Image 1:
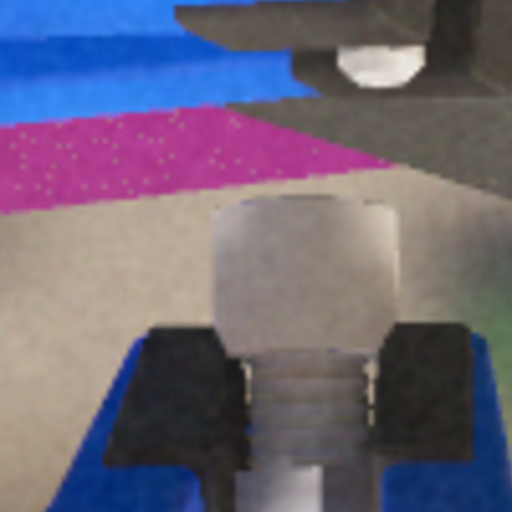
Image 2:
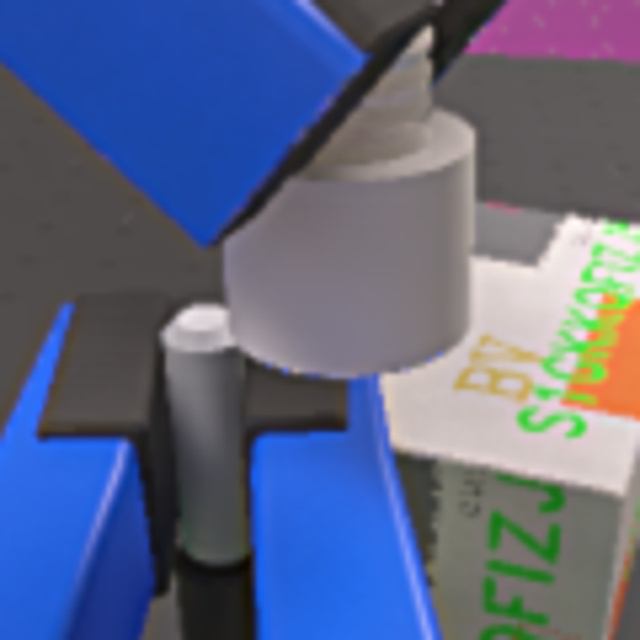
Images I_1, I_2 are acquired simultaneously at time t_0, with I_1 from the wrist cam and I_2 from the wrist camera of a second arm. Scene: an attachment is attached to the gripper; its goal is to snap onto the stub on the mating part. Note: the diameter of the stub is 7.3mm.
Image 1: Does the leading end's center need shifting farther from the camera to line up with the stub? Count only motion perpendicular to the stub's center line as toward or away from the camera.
No

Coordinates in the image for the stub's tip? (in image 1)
(380, 78)

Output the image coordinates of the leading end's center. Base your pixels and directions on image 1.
(305, 214)

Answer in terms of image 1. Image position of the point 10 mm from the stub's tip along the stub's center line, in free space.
(380, 193)

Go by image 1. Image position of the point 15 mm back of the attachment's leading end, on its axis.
(308, 365)

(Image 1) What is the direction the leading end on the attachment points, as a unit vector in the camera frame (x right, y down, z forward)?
[-0.04, -0.99, 0.13]

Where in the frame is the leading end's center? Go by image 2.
(350, 320)

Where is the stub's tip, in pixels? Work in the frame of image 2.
(203, 317)

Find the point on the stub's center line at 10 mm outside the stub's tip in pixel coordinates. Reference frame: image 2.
(195, 212)

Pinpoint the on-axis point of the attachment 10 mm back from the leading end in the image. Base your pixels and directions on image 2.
(347, 194)

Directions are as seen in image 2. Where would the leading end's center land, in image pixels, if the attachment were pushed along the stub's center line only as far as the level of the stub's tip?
(353, 412)

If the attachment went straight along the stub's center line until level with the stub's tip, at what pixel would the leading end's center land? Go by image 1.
(305, 135)
